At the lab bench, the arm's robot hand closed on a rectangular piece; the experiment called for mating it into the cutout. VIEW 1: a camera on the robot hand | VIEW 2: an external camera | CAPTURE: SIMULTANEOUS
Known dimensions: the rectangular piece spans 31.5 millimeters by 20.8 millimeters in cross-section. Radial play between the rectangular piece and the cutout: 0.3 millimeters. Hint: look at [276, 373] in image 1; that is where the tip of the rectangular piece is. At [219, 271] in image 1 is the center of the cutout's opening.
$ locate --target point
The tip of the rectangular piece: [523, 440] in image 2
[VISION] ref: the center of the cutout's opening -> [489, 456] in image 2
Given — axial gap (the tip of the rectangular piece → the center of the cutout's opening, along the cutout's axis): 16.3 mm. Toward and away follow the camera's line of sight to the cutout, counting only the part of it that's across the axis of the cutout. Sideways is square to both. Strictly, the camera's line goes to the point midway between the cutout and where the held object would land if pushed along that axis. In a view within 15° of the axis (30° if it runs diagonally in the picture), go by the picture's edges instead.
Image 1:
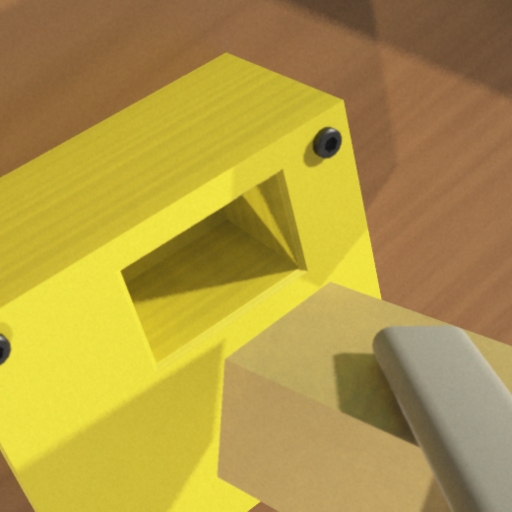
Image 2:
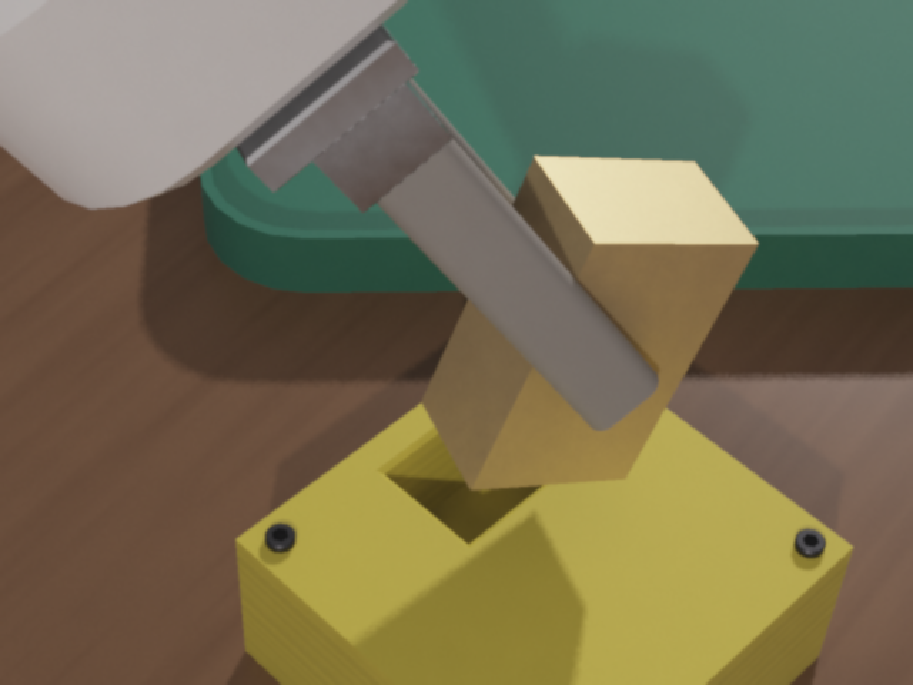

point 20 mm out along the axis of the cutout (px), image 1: [293, 329]
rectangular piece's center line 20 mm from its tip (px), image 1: [394, 426]
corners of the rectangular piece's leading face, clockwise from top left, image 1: [224, 359], [330, 281], [318, 385], [216, 476]
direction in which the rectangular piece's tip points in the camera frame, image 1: [-0.76, -0.23, 0.61]
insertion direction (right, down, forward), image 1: [-0.48, -0.33, 0.81]
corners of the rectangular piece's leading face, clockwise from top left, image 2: [420, 402], [572, 395], [625, 479], [470, 490]
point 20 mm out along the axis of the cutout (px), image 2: [494, 384]
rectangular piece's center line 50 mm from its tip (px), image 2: [640, 213]
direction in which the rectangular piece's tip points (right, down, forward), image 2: [-0.34, 0.74, 0.58]
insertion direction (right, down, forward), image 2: [-0.03, 0.67, 0.75]
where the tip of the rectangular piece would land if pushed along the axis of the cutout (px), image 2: [518, 498]
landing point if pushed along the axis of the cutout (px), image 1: [218, 324]

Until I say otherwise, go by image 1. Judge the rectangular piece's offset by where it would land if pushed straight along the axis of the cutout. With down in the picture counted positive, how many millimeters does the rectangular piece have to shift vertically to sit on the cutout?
-7.0 mm

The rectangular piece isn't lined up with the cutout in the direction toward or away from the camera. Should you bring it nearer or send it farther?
Nearer

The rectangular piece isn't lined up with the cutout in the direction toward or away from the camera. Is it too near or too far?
Too far

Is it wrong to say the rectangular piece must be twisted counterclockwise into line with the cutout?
No

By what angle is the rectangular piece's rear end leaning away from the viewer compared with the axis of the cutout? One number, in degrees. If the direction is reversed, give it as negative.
14.1

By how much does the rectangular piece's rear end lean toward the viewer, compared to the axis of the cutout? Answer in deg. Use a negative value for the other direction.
-14.1

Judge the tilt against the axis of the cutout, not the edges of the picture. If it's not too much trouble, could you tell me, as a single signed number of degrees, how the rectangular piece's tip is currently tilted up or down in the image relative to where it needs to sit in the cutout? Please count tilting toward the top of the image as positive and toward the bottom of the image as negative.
-15.3°
